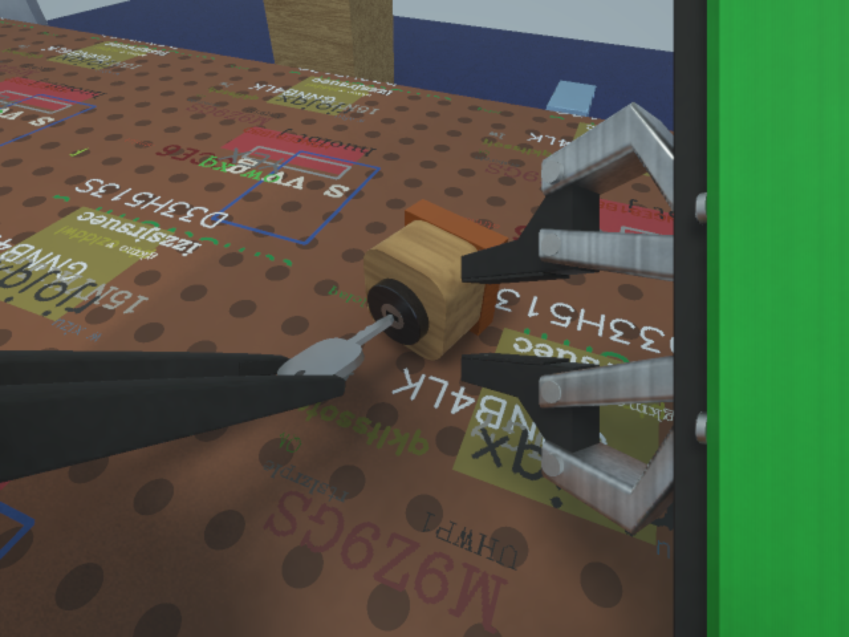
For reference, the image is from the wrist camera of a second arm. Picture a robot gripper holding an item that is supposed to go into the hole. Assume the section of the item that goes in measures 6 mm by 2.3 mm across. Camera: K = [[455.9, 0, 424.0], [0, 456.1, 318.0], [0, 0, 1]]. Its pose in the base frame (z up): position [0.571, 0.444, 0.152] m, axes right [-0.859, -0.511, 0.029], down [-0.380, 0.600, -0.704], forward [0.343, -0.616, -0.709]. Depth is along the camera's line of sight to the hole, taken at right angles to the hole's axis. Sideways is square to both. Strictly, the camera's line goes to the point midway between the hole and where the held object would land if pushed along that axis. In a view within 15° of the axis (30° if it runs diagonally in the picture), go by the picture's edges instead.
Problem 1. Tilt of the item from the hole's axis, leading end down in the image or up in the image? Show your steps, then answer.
Leading end at (391, 317)
30 mm back along its center line: (331, 357)
If it were straight, that would be at (335, 362)
The difference has a component of 6.1 px up in the image
At about 2.8 px/mm, that's 6.1 / 2.8 = 2.2 mm
Its tail end leans asin(2.2 / 30) = 4° that way, so its leading end points down in the image
Answer: down
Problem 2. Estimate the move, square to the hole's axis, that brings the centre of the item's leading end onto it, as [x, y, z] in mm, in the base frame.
[1.8, -0.3, -2.6]
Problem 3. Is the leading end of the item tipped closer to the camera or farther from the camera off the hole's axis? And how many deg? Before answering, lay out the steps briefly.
If it were straight, the item would be seen about 59° from end-on
It's seen about 60° from end-on
Its tail end leans 60 - 59 = 1° farther from the camera, so its leading end points closer to the camera
Answer: closer, 1°
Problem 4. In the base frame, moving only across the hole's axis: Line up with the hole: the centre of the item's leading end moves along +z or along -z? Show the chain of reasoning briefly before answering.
Move down in the image ≈ 0.0 mm, along [-0.82, 0.12, -0.57]
Move farther from the camera ≈ 3.1 mm, along [0.56, -0.08, -0.82]
z: 0.0 × -0.57 + 3.1 × -0.82 = -2.5 mm
Answer: -z
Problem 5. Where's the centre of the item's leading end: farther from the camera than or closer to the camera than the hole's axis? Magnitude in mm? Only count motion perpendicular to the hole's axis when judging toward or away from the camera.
closer, 3.1 mm
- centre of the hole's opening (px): (392, 316)
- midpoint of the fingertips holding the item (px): (312, 373)
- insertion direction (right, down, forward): [0.63, -0.54, 0.56]
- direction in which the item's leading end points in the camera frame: [0.68, -0.48, 0.55]
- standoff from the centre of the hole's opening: 2.3 mm
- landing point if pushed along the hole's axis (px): (395, 313)
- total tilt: 4°
